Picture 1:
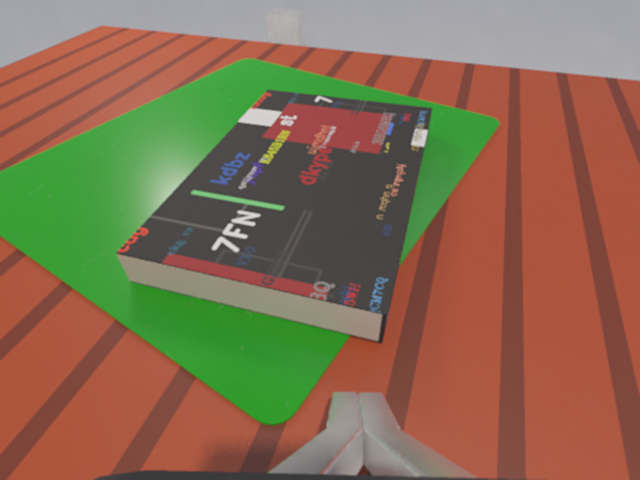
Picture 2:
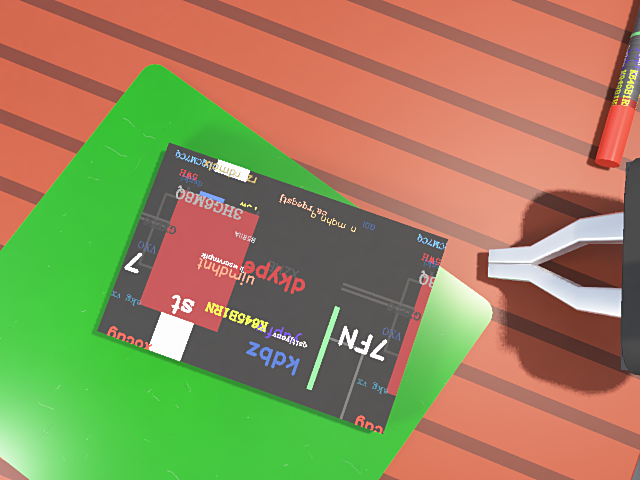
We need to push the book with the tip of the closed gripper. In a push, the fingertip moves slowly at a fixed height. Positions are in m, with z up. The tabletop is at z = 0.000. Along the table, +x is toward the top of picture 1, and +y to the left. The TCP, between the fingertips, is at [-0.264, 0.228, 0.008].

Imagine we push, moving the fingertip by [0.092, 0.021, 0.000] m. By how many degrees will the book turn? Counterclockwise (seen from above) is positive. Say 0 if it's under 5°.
0
